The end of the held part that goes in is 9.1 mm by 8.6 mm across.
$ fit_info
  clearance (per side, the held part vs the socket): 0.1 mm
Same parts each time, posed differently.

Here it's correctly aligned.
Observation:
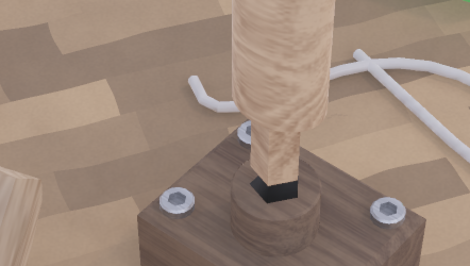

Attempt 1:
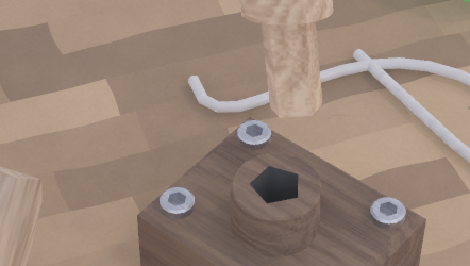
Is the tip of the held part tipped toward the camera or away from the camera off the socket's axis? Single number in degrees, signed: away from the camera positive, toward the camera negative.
-25.3
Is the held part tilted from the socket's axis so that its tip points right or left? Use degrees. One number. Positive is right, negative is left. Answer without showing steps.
7.7
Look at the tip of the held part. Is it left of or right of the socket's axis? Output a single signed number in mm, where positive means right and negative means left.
3.0
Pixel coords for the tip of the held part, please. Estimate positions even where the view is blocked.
(296, 109)
